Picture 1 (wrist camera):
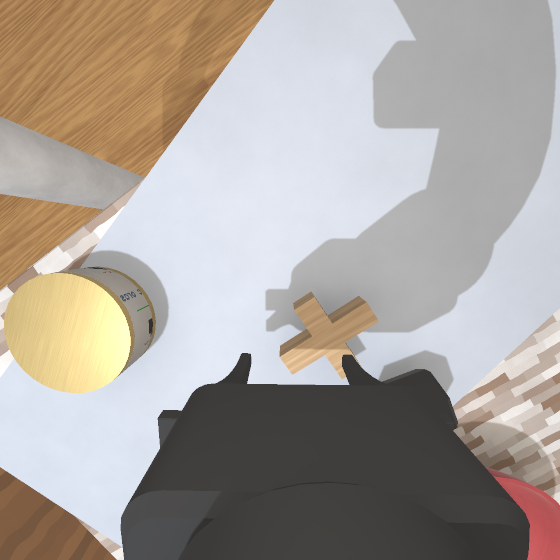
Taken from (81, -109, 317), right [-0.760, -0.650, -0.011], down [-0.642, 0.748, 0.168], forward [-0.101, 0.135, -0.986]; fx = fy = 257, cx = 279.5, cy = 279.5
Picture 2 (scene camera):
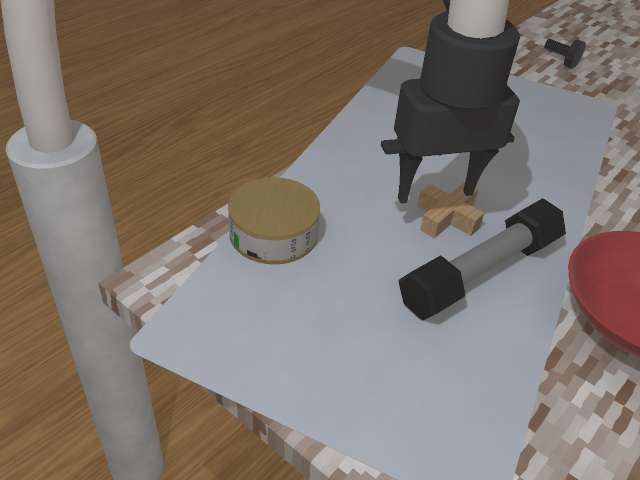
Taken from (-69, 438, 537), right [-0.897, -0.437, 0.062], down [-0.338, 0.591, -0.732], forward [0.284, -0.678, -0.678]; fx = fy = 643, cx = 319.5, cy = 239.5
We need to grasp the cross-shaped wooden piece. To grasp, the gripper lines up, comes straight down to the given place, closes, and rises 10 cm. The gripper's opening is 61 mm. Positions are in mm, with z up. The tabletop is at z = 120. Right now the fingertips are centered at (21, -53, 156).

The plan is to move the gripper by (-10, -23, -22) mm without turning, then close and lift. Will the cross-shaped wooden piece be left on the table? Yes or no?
No

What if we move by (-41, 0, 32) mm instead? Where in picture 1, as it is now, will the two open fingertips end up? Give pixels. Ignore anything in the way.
(300, 430) and (408, 432)

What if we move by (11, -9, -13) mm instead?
(249, 332) and (335, 333)

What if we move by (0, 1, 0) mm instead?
(250, 360) and (341, 361)

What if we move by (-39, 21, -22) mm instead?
(276, 395) and (354, 396)

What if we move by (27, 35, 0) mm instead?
(188, 372) and (277, 373)

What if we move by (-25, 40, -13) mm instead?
(245, 408) and (326, 410)

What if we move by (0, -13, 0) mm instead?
(263, 345) and (355, 346)
